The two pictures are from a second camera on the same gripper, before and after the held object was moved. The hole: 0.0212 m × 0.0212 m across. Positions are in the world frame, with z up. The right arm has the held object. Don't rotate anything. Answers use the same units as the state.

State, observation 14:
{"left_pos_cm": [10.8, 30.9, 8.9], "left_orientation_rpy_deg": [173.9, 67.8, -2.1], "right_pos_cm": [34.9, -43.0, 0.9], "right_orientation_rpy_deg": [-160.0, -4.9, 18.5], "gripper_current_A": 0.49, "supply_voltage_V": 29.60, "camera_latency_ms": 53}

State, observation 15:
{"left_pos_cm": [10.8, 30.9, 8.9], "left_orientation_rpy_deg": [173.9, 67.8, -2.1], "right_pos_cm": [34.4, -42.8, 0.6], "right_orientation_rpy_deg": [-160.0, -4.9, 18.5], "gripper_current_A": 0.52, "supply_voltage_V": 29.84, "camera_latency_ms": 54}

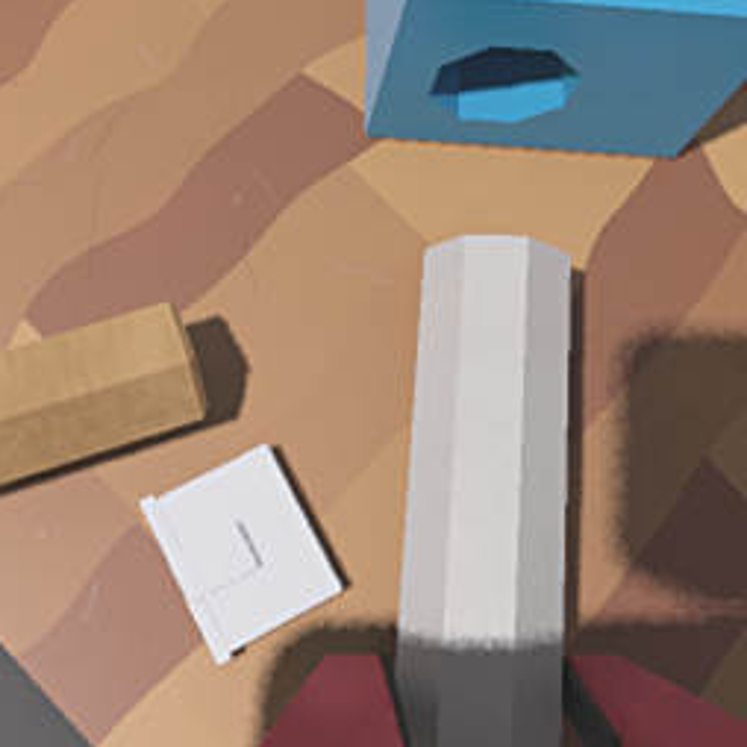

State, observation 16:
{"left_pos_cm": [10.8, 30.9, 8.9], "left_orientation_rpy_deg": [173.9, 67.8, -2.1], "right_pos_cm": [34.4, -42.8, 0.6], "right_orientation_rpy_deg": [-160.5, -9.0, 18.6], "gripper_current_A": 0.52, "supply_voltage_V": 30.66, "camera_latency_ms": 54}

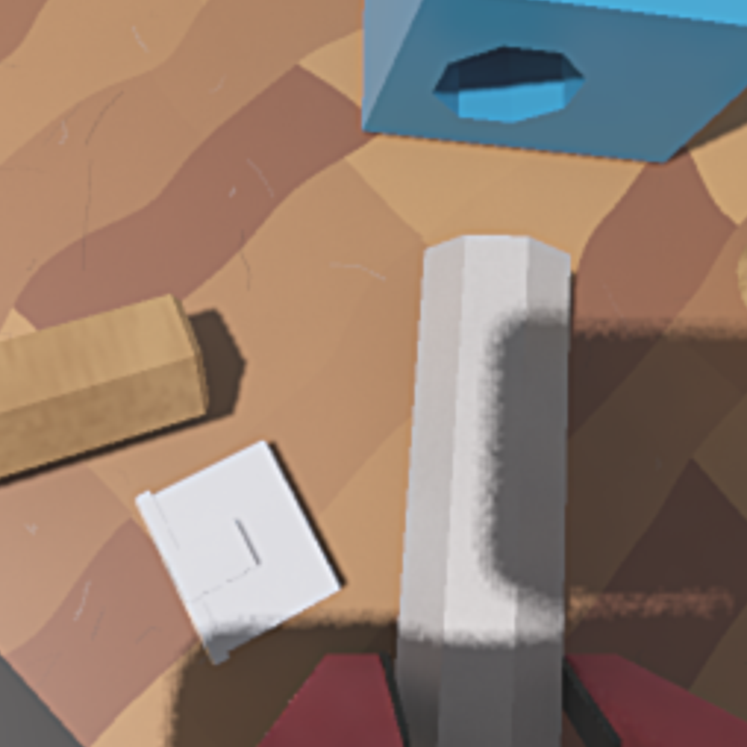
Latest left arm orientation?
[173.9, 67.8, -2.1]
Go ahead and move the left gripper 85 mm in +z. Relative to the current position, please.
[0.0, 0.0, 8.5]
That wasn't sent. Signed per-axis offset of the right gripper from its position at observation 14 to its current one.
[-0.5, 0.2, -0.3]
